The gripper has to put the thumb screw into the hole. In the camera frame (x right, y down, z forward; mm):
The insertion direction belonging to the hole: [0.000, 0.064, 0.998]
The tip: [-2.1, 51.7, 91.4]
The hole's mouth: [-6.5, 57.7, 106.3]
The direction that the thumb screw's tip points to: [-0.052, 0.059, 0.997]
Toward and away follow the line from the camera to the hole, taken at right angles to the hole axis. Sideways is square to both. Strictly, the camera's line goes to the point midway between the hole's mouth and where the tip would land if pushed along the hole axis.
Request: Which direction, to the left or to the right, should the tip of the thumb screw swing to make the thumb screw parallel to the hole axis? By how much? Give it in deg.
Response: right, 3 deg

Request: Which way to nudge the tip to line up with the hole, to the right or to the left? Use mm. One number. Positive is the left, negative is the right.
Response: 4.0

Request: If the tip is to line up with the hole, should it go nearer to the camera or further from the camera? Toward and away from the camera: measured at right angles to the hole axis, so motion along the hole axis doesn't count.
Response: further
